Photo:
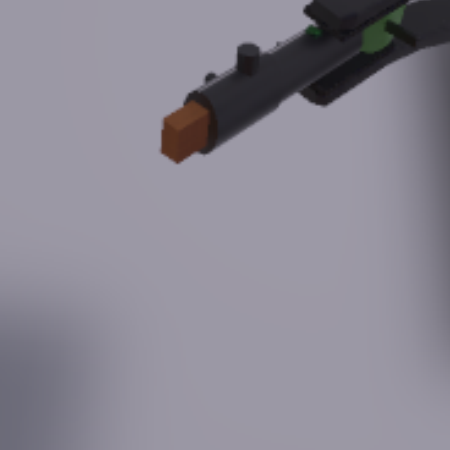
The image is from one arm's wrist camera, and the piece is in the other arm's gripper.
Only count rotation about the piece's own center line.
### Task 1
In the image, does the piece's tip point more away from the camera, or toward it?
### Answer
Toward

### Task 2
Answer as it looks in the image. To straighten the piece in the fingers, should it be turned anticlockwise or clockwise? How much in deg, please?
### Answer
7.8° clockwise

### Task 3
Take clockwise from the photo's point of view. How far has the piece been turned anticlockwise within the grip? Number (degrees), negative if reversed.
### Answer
7.8
